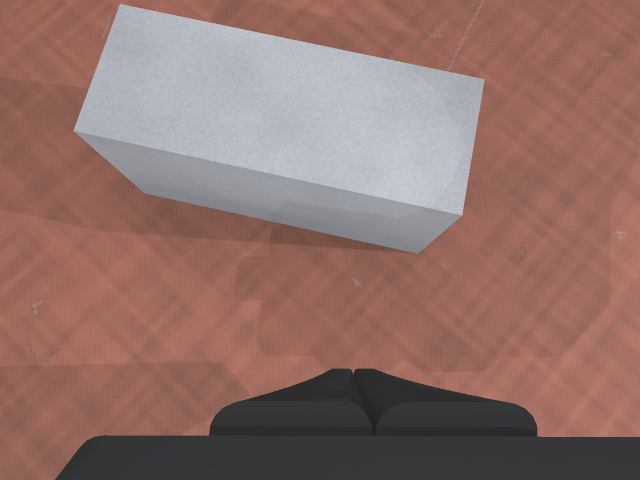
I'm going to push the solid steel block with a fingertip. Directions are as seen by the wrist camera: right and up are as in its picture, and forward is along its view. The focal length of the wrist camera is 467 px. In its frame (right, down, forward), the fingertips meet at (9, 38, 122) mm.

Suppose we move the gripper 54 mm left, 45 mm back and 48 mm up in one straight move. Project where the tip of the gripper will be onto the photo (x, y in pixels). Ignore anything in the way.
(41, 178)

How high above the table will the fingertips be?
72 mm

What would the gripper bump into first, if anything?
Nothing
